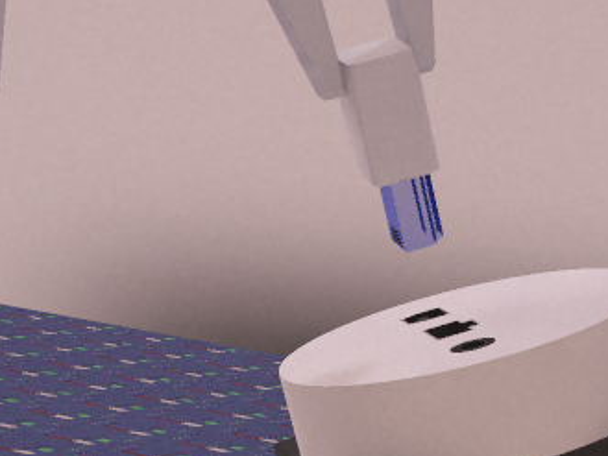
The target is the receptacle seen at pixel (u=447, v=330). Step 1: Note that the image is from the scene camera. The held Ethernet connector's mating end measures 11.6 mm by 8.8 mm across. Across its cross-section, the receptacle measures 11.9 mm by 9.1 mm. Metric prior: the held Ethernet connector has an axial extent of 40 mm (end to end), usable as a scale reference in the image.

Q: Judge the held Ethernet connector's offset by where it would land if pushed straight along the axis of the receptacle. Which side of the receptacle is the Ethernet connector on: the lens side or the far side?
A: the far side
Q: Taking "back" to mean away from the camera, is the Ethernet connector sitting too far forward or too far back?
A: too far back
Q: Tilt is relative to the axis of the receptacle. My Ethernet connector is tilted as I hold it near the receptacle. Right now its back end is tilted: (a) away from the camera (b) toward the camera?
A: b
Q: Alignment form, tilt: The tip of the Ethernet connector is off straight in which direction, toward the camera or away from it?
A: The tip is off straight by 6° away from the camera.
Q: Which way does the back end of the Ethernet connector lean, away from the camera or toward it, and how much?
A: Toward the camera, 6 degrees.
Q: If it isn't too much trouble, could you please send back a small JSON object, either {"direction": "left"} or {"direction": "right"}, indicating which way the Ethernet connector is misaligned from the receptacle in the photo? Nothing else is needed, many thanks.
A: {"direction": "left"}
